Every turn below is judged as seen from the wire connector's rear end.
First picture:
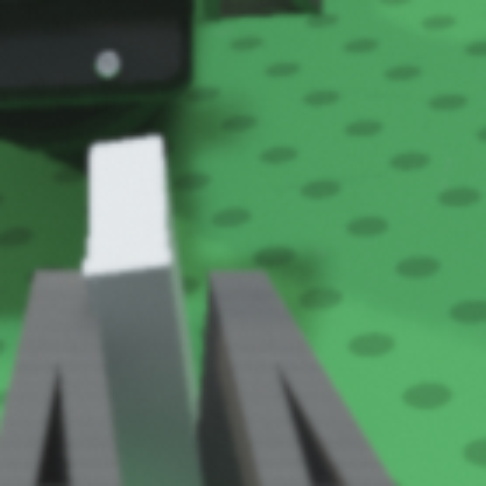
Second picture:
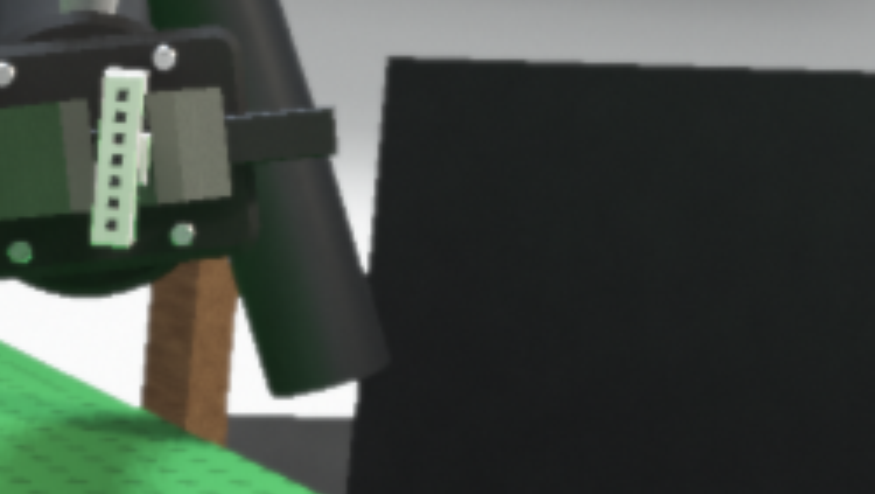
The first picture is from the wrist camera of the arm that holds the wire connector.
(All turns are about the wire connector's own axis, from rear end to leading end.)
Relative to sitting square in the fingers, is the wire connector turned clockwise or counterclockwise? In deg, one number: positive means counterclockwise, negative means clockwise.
11
